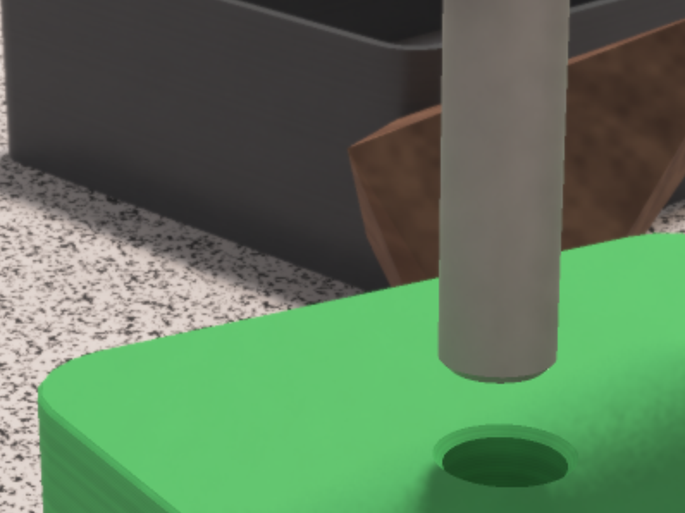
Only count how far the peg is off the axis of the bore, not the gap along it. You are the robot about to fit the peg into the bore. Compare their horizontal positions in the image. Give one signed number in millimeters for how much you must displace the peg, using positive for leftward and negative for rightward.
-1.2 mm

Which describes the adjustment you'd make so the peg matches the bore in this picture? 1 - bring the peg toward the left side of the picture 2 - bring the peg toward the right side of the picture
2

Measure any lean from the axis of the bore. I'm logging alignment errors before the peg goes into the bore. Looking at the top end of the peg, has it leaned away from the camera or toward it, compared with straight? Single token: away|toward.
away
